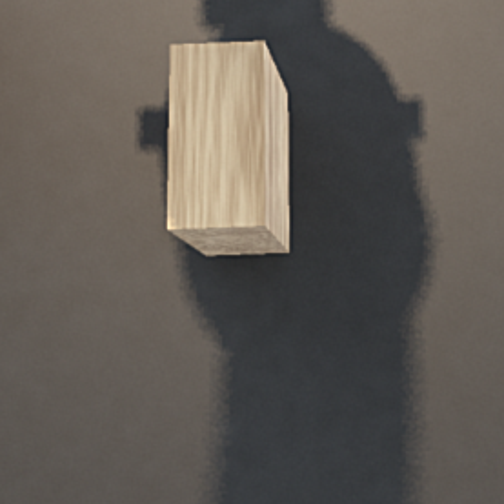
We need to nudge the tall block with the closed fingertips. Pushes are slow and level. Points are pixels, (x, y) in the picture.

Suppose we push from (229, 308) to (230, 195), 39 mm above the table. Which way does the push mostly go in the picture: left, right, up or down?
up

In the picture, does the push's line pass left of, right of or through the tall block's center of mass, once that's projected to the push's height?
Through it

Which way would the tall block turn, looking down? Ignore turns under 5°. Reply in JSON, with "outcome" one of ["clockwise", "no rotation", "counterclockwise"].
{"outcome": "no rotation"}
